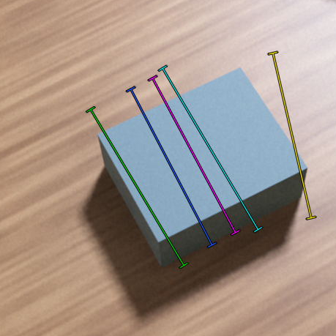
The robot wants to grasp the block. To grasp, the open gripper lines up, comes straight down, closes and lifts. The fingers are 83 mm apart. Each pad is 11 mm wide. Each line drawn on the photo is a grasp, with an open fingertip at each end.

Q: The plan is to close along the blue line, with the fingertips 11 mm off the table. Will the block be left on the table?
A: No
